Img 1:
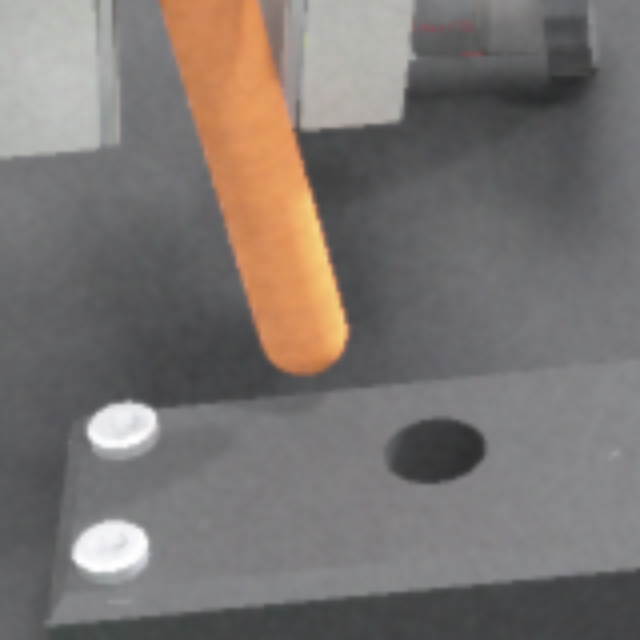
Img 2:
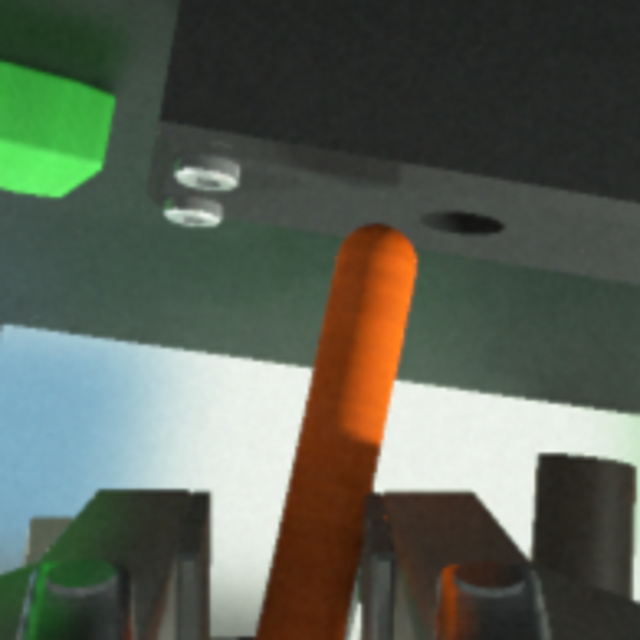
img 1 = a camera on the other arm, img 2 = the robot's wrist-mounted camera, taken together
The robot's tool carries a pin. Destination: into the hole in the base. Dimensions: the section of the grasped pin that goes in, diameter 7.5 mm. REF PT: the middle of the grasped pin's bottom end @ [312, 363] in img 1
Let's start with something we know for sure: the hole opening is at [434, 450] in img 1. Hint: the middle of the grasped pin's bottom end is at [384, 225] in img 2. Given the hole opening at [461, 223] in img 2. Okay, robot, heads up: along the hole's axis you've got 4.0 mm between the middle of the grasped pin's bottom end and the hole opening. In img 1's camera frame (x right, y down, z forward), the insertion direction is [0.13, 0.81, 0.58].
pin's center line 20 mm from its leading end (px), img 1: [260, 184]
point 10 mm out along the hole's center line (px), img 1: [423, 358]
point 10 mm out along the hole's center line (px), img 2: [454, 318]
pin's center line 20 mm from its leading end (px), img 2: [340, 439]
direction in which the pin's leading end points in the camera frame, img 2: [0.22, -0.92, 0.32]
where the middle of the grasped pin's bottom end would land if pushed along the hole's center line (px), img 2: [388, 186]
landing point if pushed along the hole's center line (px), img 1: [317, 398]
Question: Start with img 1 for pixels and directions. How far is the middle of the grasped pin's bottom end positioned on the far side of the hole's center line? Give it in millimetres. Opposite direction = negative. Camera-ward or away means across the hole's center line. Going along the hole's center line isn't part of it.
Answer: 9.7
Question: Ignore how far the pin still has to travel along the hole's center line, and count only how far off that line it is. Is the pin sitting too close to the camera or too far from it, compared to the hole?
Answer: Too far
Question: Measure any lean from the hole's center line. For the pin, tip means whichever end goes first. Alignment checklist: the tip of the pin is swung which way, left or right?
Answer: right
